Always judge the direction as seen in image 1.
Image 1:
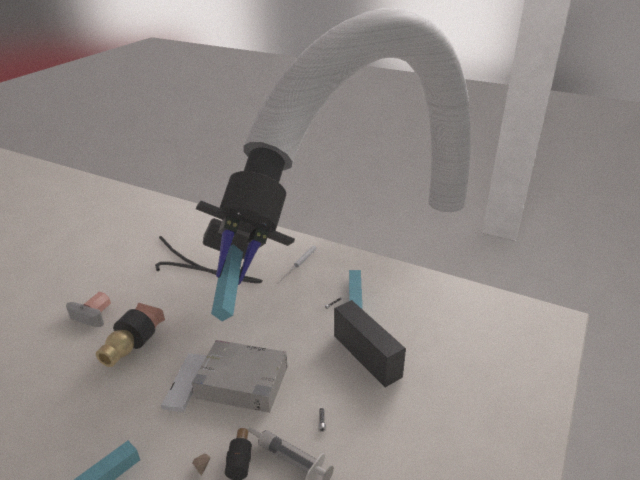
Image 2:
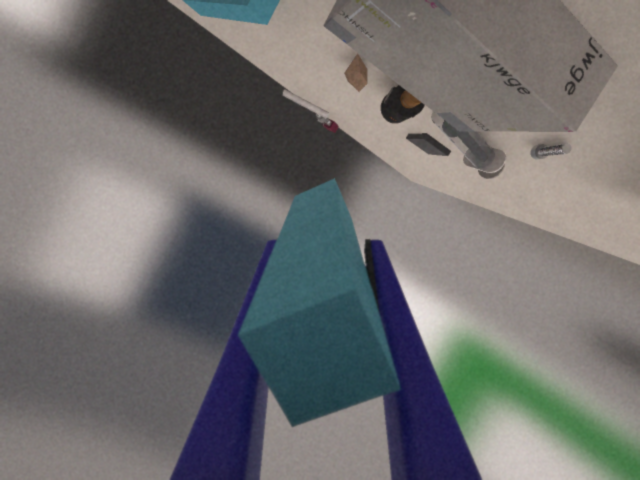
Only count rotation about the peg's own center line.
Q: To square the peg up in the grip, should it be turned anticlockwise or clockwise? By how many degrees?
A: Anticlockwise, 23.6°
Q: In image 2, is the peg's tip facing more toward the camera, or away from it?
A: Away
